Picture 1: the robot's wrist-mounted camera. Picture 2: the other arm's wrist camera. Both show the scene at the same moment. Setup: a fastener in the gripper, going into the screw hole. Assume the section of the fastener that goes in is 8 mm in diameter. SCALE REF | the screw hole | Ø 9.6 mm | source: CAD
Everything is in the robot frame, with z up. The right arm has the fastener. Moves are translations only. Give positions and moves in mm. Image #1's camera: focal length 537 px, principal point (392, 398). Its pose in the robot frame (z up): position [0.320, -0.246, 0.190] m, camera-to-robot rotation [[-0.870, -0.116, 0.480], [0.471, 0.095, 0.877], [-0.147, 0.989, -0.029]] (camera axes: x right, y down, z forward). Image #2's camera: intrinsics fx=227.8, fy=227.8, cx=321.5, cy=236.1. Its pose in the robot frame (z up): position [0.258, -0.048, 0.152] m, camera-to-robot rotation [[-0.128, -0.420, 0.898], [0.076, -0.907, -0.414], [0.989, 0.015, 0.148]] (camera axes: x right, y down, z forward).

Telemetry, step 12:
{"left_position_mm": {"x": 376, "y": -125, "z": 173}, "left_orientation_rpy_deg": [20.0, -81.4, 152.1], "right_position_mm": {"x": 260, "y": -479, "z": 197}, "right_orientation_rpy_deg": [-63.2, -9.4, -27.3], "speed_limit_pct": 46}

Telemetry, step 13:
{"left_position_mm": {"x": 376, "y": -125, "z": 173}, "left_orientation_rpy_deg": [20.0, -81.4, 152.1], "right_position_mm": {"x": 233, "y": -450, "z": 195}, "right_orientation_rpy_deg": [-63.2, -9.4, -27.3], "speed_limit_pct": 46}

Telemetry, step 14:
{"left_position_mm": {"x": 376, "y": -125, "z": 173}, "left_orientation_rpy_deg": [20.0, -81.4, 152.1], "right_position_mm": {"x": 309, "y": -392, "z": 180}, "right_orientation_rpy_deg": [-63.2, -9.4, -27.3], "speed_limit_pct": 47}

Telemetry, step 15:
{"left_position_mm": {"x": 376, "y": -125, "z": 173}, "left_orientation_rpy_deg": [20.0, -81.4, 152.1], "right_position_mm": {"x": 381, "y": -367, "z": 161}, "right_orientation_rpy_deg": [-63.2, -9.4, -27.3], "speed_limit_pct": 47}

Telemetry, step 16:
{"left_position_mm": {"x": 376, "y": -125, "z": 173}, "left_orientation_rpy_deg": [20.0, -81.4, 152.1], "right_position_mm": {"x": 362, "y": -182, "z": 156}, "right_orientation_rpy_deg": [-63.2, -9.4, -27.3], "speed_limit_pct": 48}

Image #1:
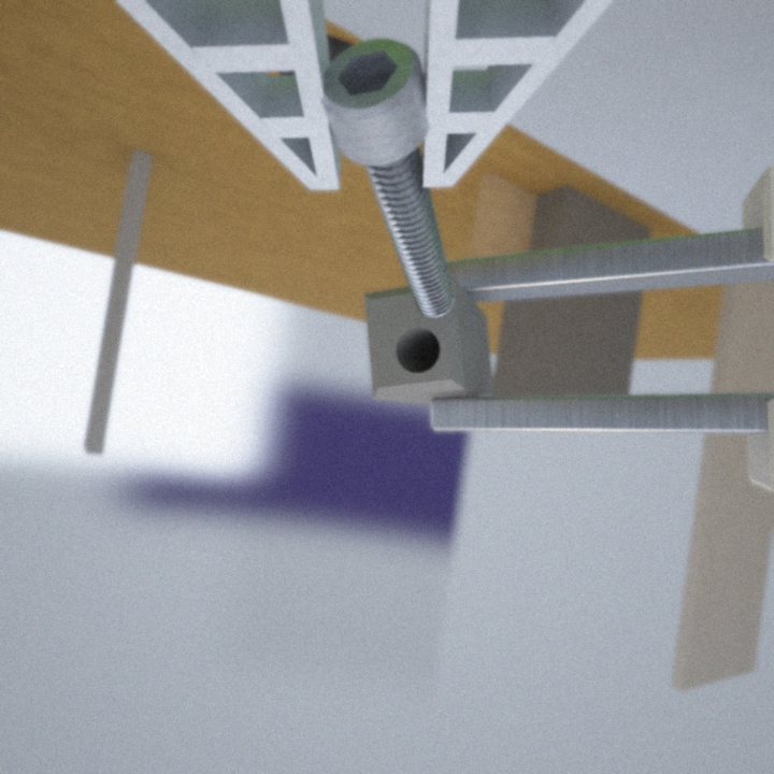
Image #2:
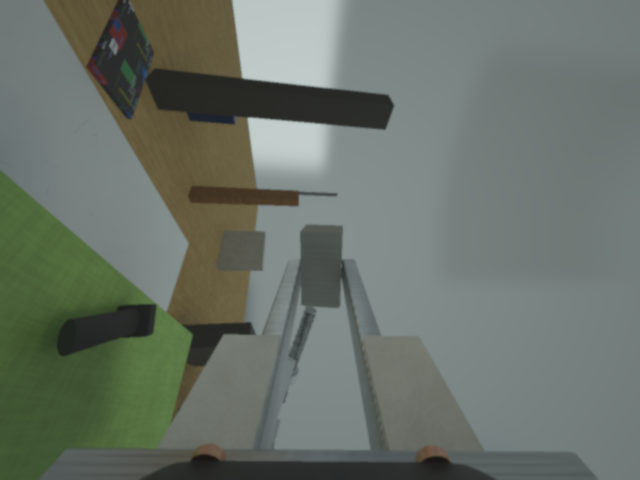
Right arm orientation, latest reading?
[-63.2, -9.4, -27.3]
